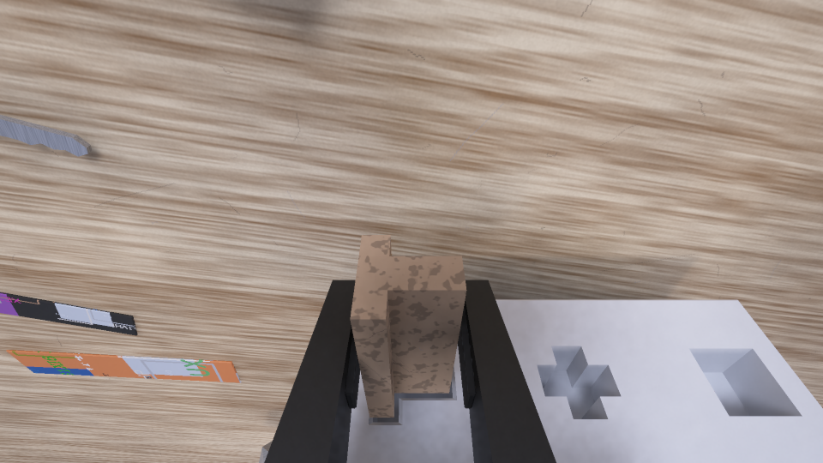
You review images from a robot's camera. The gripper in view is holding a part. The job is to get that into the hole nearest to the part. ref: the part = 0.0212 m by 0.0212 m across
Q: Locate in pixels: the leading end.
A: (410, 377)
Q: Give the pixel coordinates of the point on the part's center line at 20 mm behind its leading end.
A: (410, 340)
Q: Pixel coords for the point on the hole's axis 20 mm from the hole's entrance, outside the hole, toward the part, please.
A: (414, 344)
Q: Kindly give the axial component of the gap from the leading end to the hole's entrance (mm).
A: 1.9
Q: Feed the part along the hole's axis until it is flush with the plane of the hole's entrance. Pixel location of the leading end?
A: (410, 380)
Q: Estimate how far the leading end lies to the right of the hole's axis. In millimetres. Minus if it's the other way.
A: -0.9
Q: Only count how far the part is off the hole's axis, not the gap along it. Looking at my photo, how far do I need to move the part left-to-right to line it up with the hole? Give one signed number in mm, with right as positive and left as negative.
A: +0.9 mm
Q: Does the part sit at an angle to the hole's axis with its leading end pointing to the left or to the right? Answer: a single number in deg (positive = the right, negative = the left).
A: 0
